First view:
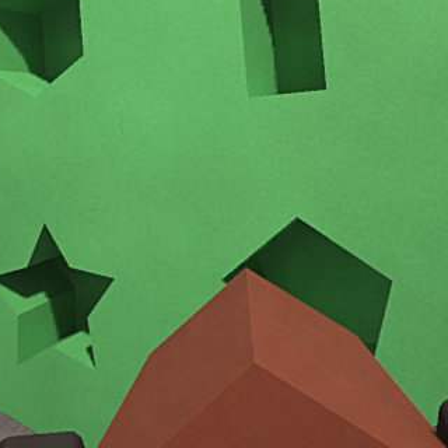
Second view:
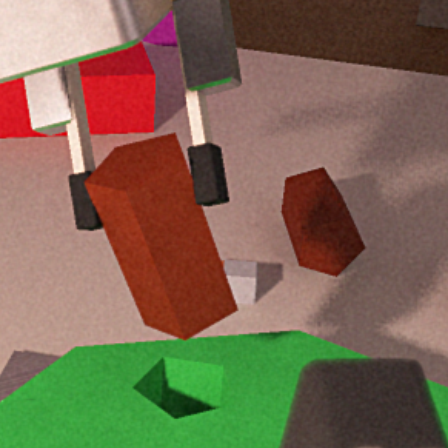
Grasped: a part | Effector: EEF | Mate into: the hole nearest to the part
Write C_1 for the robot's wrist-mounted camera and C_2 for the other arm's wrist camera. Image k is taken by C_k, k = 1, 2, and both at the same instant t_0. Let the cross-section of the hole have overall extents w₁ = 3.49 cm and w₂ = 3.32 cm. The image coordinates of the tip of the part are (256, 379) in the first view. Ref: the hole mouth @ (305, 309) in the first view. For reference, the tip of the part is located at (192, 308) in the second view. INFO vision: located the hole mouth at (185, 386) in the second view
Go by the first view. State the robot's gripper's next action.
Swing the part's tail end 19 degrees to the left and 8 degrees toward the bottom of the picture, pivoting on its tip. Move the part 1 mm toward the top of the picture. Then slide it straight in.
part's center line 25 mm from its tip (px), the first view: (262, 445)
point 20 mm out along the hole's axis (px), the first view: (277, 344)
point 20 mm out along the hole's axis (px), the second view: (188, 338)
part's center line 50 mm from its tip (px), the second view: (142, 177)
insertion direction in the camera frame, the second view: [0.00, 0.82, 0.58]
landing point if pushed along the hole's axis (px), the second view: (187, 383)
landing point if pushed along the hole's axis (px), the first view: (303, 315)
